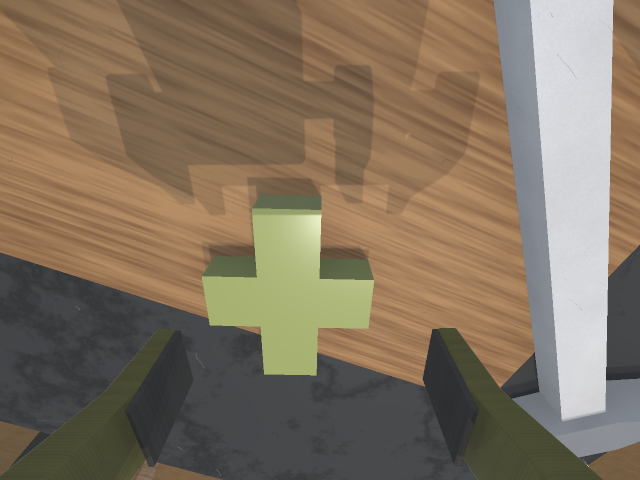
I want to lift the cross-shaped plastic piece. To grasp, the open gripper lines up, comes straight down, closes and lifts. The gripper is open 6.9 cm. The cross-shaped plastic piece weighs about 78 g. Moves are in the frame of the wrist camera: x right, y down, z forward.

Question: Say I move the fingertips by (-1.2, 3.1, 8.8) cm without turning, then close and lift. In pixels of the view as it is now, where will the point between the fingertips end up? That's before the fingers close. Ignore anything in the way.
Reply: (293, 350)

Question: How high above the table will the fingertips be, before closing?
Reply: 0.8 cm

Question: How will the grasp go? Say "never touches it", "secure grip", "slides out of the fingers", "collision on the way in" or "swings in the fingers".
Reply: secure grip
